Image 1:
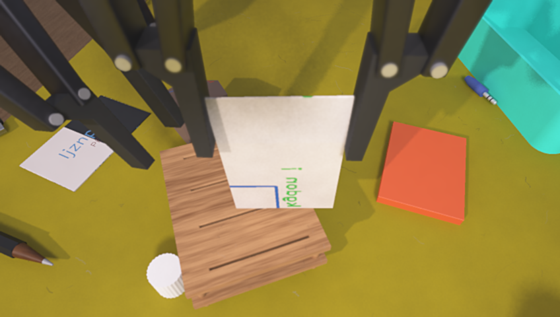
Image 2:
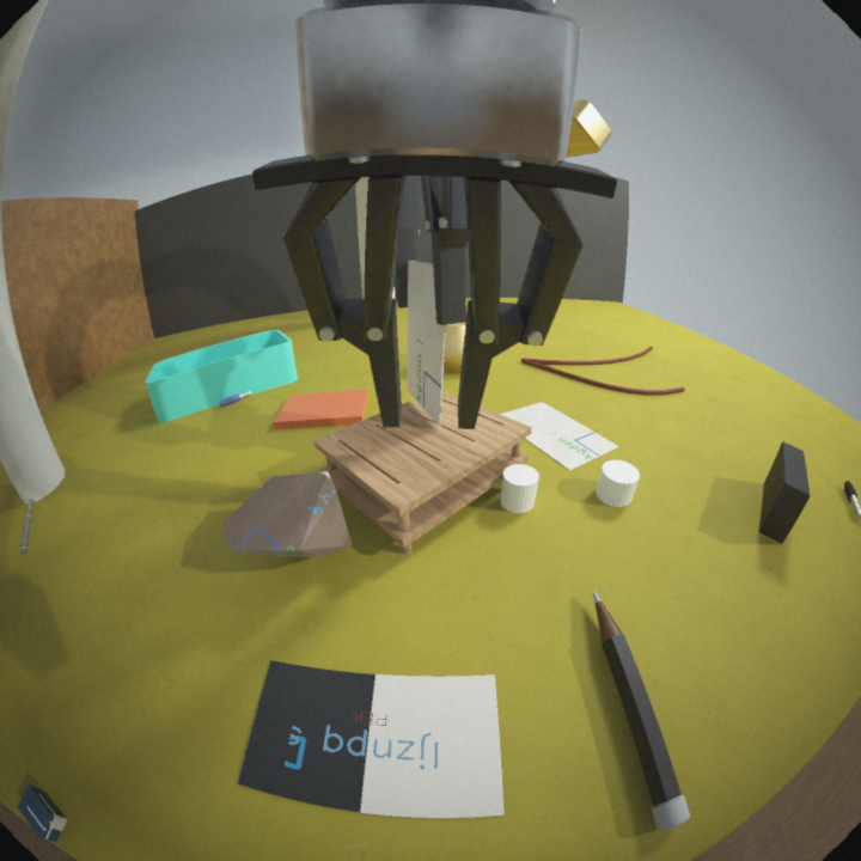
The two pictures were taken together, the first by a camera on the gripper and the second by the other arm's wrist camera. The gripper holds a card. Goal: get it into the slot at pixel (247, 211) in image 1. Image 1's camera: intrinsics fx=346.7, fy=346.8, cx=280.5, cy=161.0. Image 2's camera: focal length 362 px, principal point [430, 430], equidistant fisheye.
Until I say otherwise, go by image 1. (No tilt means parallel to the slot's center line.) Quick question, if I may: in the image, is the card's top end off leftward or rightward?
It is off 2° leftward.
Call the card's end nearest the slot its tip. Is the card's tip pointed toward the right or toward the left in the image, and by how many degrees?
Toward the right, 2°
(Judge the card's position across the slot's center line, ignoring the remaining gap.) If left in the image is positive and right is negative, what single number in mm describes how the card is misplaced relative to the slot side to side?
-20.9 mm
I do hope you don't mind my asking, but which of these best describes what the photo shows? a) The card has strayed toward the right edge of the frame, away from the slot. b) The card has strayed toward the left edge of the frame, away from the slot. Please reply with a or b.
a
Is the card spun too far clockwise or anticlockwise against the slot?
clockwise
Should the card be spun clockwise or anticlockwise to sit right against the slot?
anticlockwise
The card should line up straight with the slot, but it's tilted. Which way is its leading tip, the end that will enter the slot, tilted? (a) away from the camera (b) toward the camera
a
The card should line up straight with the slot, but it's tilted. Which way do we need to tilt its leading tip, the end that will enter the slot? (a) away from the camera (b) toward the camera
b
